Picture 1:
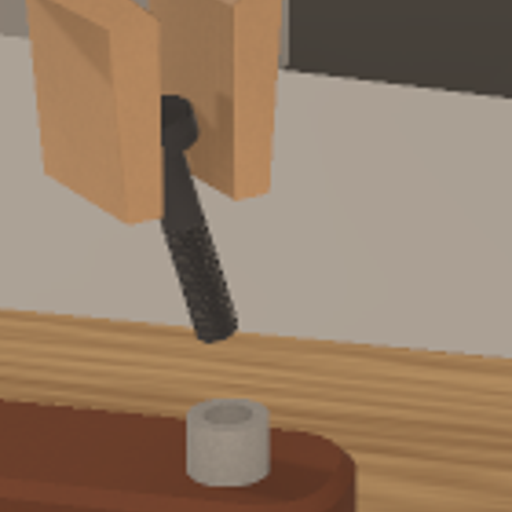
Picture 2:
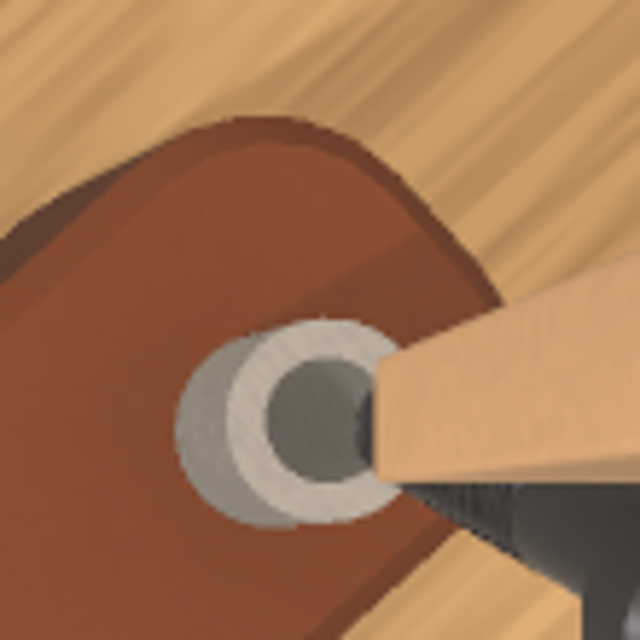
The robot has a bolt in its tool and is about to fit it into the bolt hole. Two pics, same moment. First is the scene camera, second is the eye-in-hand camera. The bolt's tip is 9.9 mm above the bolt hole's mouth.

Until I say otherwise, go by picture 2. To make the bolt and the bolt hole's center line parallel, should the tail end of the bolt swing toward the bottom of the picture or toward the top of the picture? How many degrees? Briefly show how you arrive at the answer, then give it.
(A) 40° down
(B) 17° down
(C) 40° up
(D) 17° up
Tip at x=409, y=423
10 mm back along its center line: x=519, y=484
If it were straight, that would be at x=522, y=406
The difference has a component of 77.2 px toward the bottom of the picture
At about 26.17 px/mm, that's 77.2 / 26.17 = 2.9 mm
Its tail end leans asin(2.9 / 10) = 17° that way, so its tip points toward the top of the picture
=> D

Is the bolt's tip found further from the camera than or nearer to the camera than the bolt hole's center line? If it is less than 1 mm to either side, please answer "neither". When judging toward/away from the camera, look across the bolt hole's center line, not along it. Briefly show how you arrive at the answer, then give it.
Picture 2: tip at x=409, y=423, bolt hole at x=328, y=420
Picture 1: tip at x=218, y=331, bolt hole at x=227, y=414
Let g be the gap along the axis, d the offset away from picture 2's camera, and s the offset downward in picture 2
s ≈ 0.7 mm
In picture 2 it looks 3.1 mm out along the axis: 0.38 g + 0.93 d - 0.01 s = 3.1
In picture 1 it looks 9.1 mm out along the axis: 0.92 g - 0.31 d - 0.25 s = 9.1
Solving: g = 9.9 mm, d = -0.7 mm
=> neither
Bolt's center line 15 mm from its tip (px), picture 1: x=182, y=217
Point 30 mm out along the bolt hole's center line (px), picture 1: x=224, y=159
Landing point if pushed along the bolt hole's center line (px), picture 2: x=316, y=438
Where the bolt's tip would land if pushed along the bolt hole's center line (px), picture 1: x=219, y=414

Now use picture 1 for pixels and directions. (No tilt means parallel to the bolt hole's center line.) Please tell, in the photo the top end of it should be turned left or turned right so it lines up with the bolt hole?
right

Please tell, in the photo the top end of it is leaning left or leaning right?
left

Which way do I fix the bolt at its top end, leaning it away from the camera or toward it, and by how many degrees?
Away from the camera, 9°

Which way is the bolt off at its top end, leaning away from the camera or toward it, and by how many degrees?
Toward the camera, 9°
